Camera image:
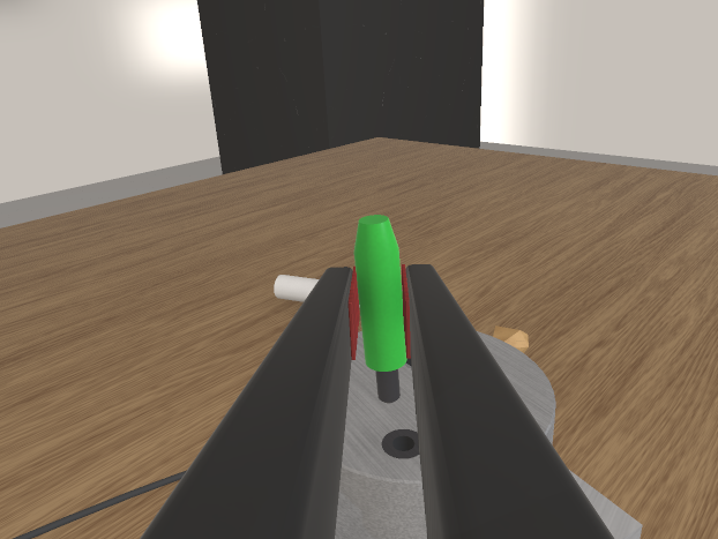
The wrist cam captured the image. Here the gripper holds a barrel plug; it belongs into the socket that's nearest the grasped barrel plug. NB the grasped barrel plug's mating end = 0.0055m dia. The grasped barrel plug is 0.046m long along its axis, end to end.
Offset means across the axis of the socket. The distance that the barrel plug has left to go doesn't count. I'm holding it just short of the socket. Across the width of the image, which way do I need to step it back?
To the right.

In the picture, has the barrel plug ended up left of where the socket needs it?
Yes

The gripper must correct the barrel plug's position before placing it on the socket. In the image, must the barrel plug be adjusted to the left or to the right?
To the right

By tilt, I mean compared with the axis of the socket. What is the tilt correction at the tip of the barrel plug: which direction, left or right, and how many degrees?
Left, 2.4°

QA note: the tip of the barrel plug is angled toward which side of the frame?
Right

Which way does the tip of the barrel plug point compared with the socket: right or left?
Right
